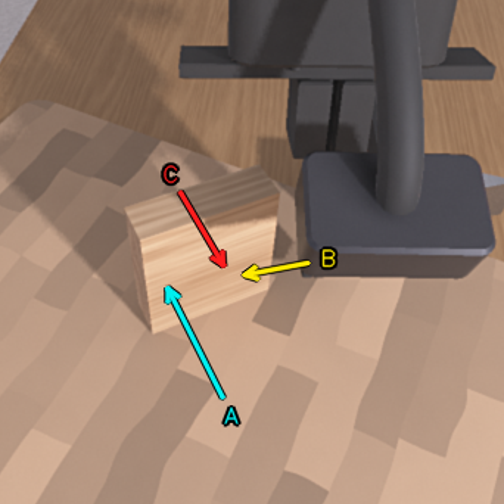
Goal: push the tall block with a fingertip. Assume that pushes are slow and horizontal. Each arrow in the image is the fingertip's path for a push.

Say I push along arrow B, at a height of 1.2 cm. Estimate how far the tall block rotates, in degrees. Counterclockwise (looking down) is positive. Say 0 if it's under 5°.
0
